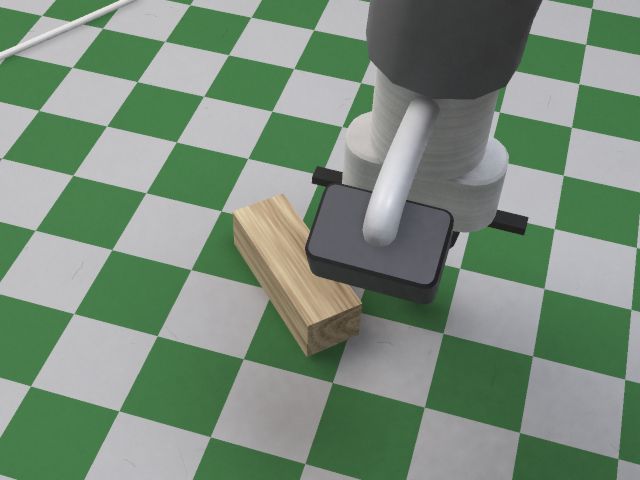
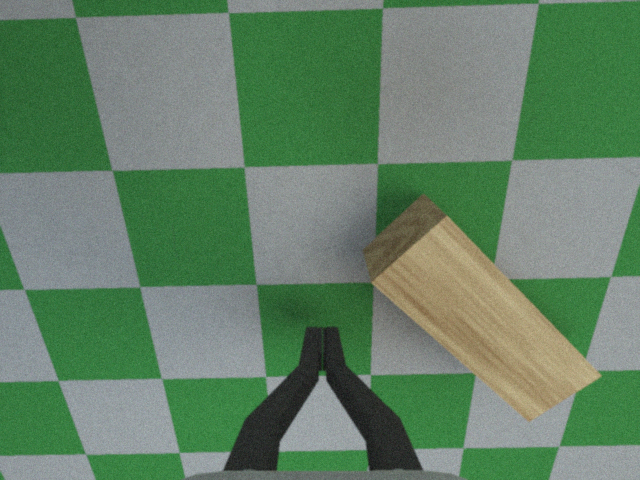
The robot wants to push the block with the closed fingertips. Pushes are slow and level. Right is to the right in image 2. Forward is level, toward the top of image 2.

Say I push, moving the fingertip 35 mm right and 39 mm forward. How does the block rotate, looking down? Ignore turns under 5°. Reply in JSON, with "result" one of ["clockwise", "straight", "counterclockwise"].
{"result": "clockwise"}

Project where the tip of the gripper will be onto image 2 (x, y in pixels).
(412, 253)
